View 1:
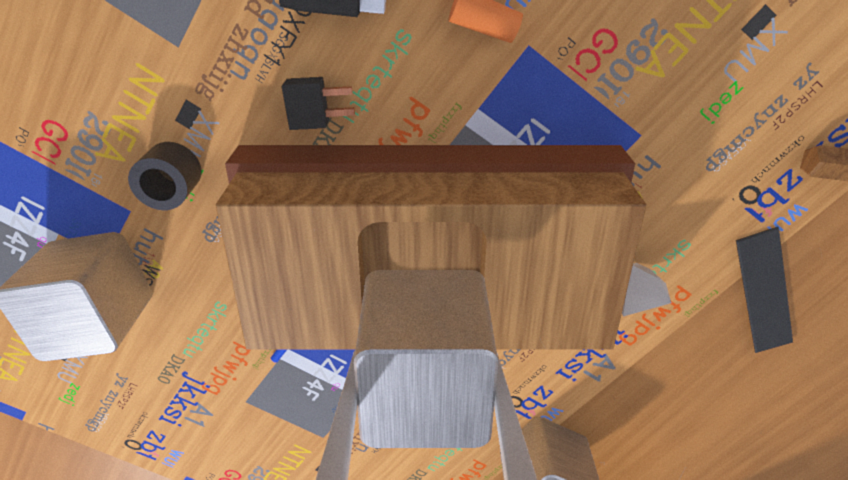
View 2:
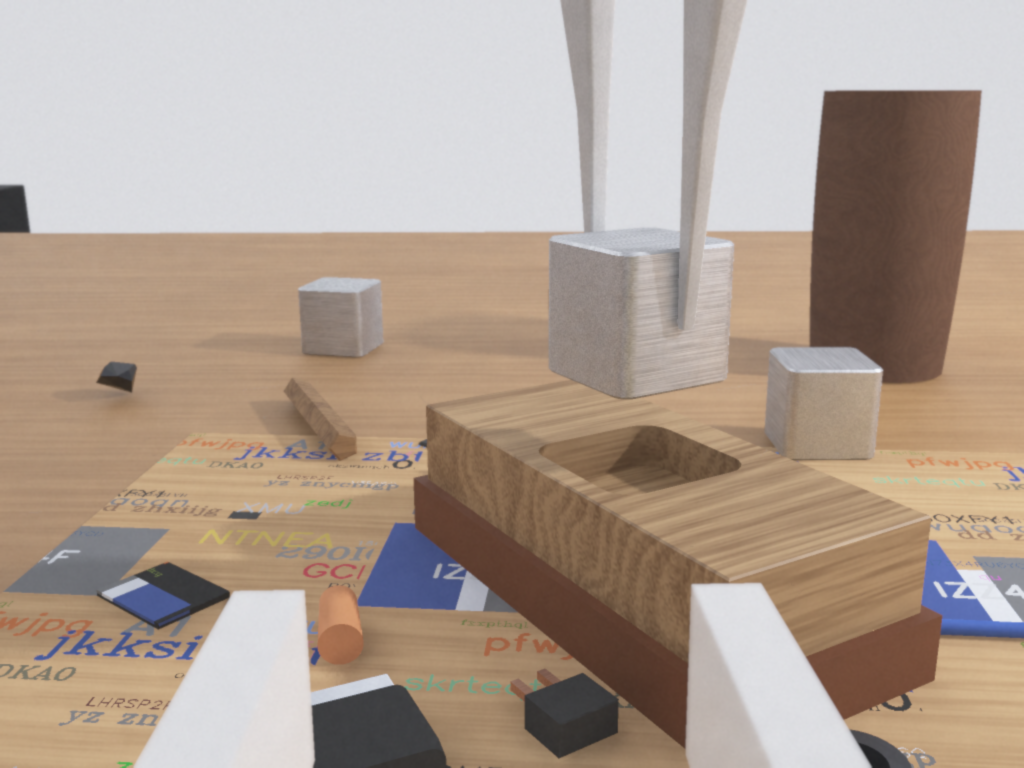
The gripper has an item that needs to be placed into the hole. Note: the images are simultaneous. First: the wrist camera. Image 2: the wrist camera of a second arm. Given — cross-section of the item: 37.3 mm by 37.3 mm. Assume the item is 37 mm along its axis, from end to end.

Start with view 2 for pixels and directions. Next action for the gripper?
It's lined up and straight, so slide it straight in.
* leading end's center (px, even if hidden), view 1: (424, 316)
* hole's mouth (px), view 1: (422, 276)
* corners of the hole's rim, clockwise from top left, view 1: (356, 222), (488, 222), (481, 324), (363, 324)
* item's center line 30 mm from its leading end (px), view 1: (425, 383)
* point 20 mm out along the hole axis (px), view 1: (422, 310)
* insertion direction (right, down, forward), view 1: [0.00, -0.52, 0.86]
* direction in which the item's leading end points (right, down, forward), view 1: [0.00, -0.52, 0.86]
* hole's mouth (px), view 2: (638, 456)
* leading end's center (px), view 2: (636, 374)
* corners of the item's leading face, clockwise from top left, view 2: (546, 369), (647, 352), (729, 380), (622, 401)
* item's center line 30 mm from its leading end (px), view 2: (639, 266)
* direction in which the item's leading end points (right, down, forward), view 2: [0.01, 0.96, 0.28]
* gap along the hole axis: 23.7 mm
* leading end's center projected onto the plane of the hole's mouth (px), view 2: (633, 456)
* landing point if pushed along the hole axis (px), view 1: (424, 274)
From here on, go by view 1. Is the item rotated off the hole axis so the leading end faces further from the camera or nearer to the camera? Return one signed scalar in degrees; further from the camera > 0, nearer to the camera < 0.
0
